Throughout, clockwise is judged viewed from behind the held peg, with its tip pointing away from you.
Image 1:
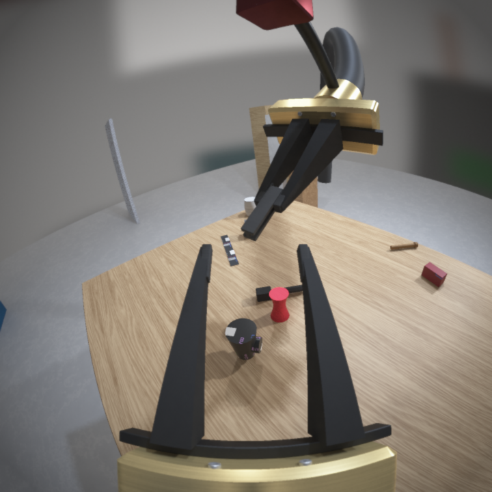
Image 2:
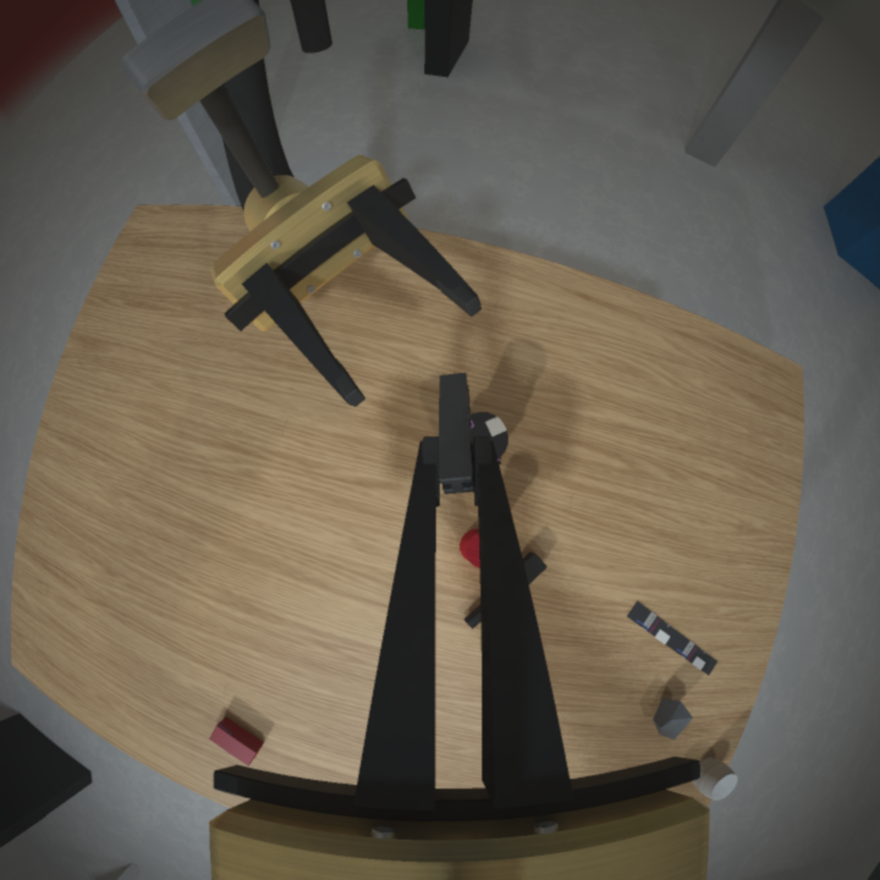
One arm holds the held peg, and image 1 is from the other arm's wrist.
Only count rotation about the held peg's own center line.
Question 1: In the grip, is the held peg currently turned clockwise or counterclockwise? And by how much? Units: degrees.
counterclockwise, 10°
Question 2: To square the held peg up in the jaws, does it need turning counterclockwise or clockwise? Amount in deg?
clockwise, 10°
